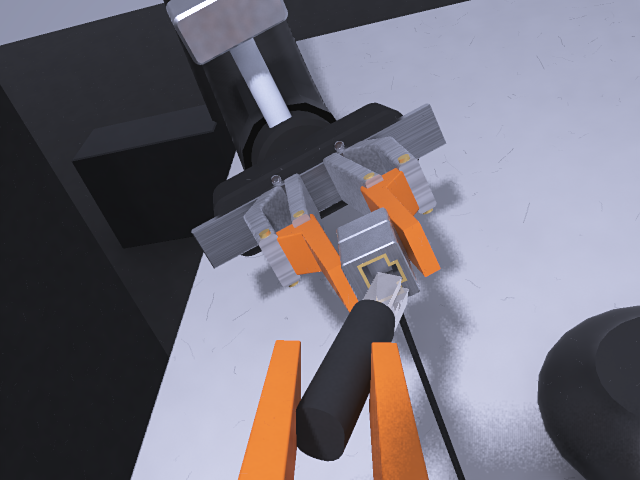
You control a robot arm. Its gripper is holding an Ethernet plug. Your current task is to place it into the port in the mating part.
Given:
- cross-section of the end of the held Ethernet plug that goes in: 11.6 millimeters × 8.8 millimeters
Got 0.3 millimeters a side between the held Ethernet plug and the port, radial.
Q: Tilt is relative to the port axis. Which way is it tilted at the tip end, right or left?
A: right
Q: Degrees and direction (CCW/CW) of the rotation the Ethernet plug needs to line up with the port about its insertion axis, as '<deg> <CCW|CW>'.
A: 28 CCW
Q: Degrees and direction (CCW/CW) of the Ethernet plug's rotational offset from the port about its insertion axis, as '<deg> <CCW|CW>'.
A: 28 CW
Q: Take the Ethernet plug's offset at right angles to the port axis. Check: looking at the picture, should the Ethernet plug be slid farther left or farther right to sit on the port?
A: Farther left
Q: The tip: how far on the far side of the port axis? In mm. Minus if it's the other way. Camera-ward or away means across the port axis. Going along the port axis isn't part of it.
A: -1
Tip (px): (388, 291)
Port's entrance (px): (381, 279)
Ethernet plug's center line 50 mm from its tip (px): (327, 414)
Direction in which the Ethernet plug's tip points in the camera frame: [0.35, -0.45, 0.82]
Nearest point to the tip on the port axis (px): (385, 295)
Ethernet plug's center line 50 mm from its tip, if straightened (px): (419, 405)
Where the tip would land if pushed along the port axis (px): (384, 275)
